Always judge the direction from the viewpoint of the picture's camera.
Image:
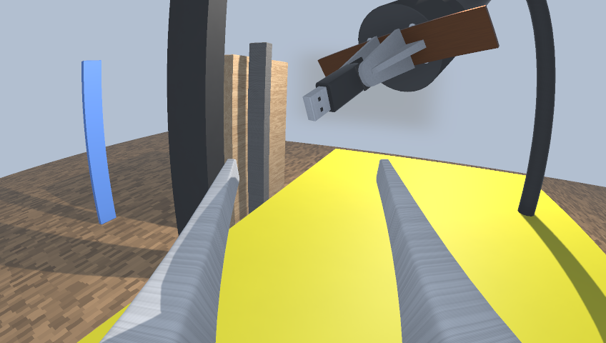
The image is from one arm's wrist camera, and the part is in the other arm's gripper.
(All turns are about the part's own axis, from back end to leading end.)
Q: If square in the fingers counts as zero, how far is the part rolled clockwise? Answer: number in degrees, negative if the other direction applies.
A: 18
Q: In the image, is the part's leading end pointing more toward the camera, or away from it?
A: Toward
